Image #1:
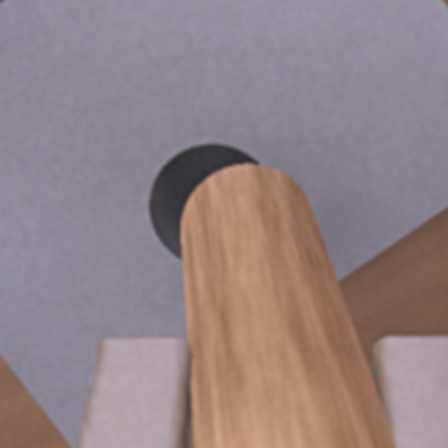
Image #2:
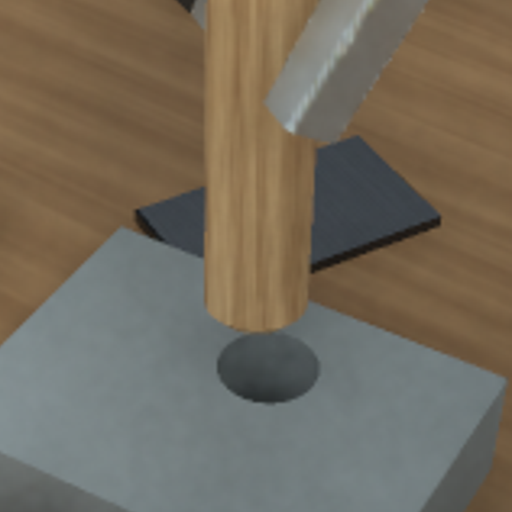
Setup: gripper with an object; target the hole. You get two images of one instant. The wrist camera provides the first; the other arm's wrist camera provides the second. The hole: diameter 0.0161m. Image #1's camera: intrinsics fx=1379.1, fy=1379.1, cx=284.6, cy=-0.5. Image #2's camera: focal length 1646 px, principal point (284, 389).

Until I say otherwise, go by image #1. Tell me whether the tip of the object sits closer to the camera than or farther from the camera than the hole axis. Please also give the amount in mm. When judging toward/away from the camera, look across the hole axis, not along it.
closer, 1 mm
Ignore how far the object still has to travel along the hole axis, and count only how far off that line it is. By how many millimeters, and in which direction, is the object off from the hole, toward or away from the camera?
1 mm toward the camera
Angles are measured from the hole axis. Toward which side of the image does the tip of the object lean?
Left
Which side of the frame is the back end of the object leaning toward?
Right
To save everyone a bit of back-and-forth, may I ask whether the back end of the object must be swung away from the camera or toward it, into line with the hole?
Toward
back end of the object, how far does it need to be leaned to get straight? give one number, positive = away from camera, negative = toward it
-2°
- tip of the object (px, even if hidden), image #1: (246, 223)
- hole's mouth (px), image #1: (212, 206)
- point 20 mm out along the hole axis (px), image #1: (200, 255)
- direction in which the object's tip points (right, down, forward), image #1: [-0.09, -0.18, 0.98]
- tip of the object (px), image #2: (255, 311)
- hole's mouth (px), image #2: (268, 366)
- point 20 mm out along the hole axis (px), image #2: (272, 270)
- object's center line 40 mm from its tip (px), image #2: (262, 78)
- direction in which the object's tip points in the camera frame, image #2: [-0.04, 0.79, 0.62]
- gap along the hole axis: 8 mm
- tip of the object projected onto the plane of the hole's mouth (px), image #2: (254, 348)
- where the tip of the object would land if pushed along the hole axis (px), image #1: (249, 204)
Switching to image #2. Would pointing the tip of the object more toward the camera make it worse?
Yes
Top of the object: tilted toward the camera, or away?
Away
